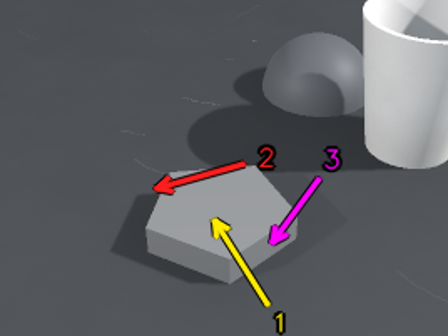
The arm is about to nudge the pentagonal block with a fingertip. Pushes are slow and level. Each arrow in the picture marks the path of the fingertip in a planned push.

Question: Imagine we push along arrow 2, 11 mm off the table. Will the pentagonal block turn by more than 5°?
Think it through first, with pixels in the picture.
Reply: The push goes from [243, 164] to [157, 188].
In the picture, it goes mostly left.
The center of mass is at [220, 217].
The push's line passes above the center of mass.
Pushing left, above the center of mass, turns it counterclockwise.
Answer: Yes
